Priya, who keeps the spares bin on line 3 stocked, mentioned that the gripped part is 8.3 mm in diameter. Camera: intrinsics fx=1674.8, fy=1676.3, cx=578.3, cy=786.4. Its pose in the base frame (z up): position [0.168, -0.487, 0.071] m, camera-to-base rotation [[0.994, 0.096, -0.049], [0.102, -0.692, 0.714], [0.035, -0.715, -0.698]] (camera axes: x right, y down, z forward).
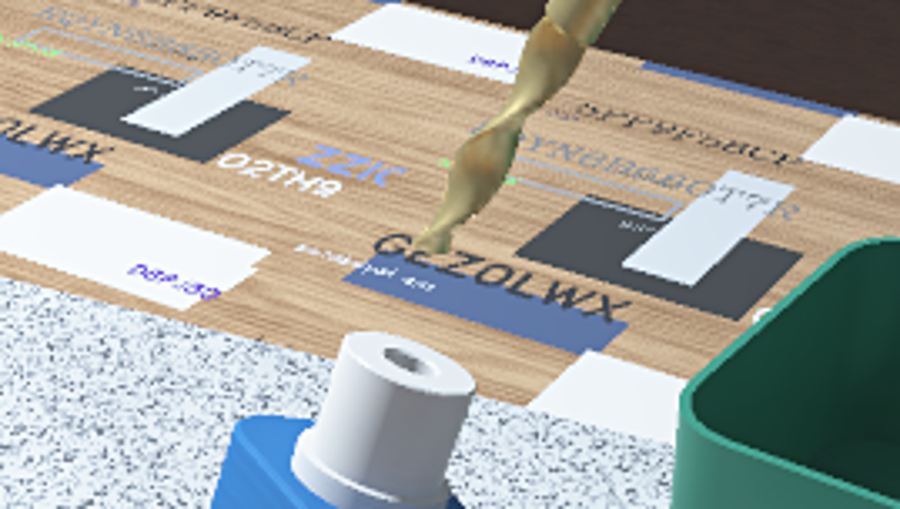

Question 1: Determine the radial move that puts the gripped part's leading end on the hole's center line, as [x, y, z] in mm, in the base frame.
[2.6, 3.4, -1.8]

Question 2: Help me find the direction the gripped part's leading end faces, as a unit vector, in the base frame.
[-0.51, -0.06, -0.86]

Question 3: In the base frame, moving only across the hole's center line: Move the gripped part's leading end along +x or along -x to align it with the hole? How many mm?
+x, 3 mm

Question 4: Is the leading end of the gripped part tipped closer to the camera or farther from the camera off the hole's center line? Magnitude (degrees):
farther, 11°

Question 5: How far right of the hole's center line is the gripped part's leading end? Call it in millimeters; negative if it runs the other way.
-3

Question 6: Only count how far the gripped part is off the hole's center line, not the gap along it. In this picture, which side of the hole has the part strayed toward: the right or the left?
It has strayed toward the left.

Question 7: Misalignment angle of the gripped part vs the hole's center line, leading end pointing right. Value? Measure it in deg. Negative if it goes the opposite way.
-12

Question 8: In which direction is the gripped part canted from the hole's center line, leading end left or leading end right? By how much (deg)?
left, 12°

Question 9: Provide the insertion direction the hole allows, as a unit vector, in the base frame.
[-0.31, -0.25, -0.92]

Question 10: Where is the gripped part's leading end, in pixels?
[430, 246]

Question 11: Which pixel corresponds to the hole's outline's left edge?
[385, 352]

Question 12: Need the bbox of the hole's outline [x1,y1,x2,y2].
[385, 349, 436, 374]

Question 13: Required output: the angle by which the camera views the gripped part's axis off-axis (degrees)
66°

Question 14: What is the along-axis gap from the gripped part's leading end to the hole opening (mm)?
19 mm

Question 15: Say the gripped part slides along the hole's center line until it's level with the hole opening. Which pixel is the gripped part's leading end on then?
[391, 361]
